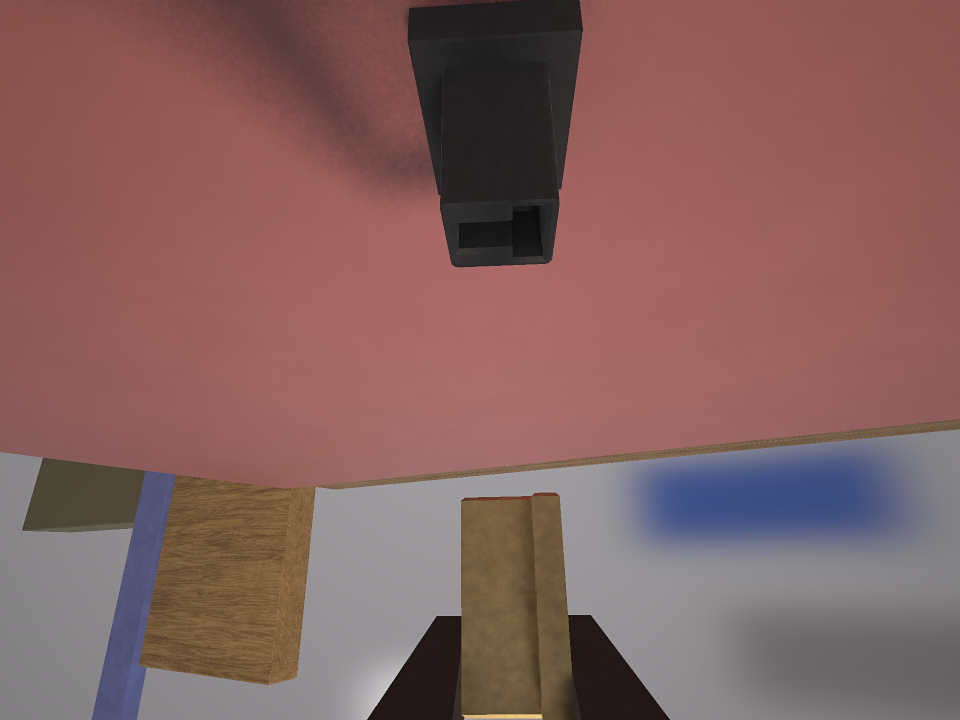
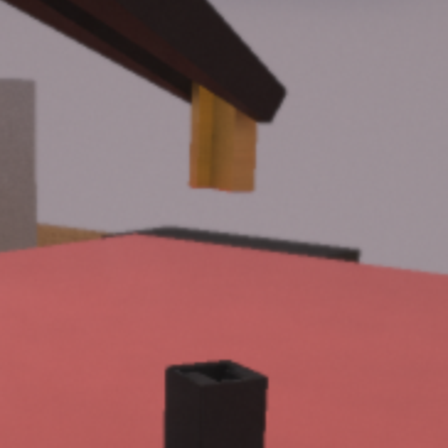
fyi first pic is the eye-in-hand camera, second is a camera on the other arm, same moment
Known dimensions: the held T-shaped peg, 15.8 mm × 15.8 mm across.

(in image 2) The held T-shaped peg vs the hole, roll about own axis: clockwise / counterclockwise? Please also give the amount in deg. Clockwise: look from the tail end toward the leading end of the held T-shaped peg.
0 deg
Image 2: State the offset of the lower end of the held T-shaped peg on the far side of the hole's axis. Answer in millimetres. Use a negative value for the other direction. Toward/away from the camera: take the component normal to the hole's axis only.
0.6
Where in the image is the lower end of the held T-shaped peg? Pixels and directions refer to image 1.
[508, 498]
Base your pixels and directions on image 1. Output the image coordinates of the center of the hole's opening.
[500, 237]
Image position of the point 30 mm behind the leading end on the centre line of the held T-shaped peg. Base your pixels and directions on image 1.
[516, 704]
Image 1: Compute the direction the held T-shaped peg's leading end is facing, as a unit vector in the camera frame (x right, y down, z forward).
[-0.02, -0.93, 0.36]
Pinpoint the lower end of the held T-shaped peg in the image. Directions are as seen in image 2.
[227, 190]
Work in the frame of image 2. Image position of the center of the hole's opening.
[216, 371]
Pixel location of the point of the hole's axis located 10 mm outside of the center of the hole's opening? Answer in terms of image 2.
[217, 337]
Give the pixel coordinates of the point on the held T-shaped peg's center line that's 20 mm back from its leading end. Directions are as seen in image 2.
[230, 115]
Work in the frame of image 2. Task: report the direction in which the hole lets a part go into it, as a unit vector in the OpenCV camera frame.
[-0.04, 0.96, 0.26]
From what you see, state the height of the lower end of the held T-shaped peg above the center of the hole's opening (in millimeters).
51.7 mm
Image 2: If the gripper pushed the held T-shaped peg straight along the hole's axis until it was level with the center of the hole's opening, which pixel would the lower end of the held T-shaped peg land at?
[219, 370]
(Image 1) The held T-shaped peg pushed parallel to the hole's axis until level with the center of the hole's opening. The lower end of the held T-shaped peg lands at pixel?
[500, 240]
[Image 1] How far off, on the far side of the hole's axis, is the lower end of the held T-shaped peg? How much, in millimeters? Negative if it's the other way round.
1.1
